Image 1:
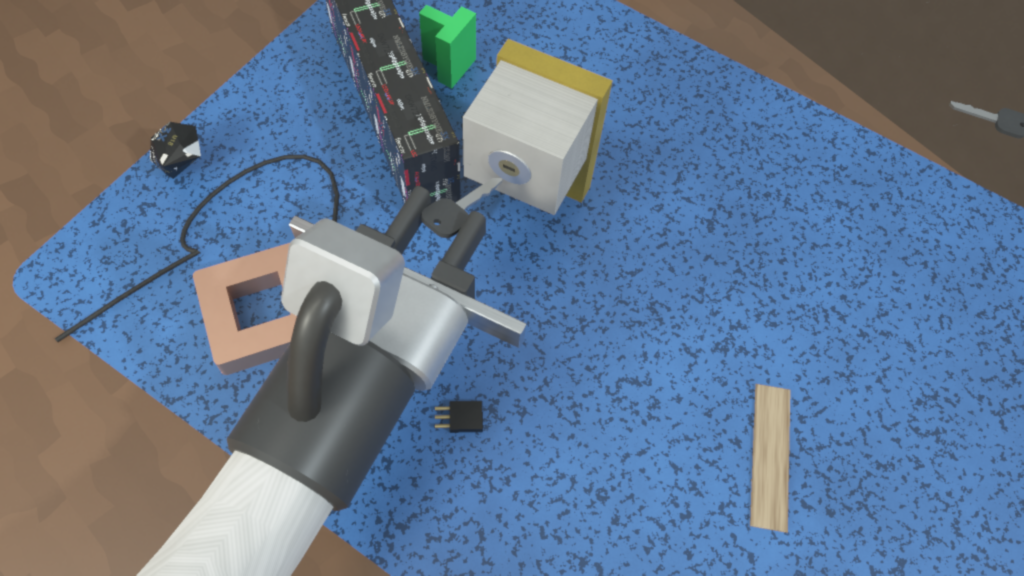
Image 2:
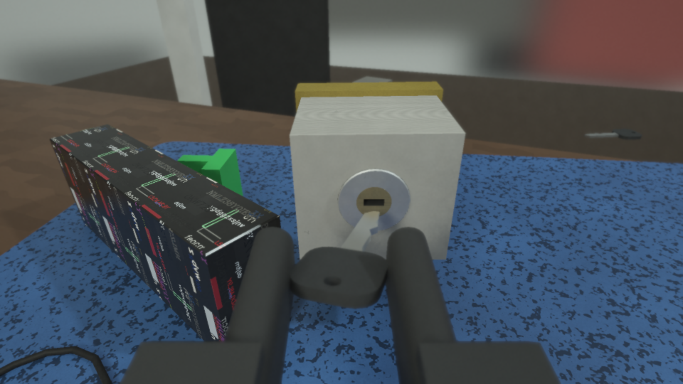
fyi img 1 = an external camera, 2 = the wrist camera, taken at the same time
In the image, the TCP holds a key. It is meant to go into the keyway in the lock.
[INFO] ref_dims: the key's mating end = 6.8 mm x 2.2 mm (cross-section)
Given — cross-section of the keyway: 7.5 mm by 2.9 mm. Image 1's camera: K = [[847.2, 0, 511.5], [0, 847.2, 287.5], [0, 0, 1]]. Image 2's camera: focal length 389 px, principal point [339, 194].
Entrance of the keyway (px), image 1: [509, 168]
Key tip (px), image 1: [500, 180]
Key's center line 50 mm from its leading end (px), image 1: [435, 224]
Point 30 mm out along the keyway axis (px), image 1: [483, 209]
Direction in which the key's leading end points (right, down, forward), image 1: [0.66, -0.52, 0.55]
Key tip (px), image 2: [376, 214]
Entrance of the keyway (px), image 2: [374, 202]
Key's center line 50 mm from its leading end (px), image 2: [330, 289]
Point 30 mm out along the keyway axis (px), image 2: [381, 255]
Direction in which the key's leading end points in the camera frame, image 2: [0.29, -0.28, 0.92]
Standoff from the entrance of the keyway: 10.1 mm
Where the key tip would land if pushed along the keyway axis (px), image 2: [374, 199]
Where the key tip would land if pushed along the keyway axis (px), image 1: [509, 166]

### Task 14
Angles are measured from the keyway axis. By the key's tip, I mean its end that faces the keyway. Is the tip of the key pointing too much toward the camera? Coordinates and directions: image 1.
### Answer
No

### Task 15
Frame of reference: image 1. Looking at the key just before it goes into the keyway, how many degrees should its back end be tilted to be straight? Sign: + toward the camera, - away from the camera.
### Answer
-8°

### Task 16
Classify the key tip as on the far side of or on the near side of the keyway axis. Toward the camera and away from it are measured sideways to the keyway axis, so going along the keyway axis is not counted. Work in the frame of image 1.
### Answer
Near side

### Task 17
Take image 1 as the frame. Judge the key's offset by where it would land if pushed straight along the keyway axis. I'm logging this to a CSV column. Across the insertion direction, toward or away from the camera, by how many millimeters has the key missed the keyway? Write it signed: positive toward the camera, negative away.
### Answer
1.3

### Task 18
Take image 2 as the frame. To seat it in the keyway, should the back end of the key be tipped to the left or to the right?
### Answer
right
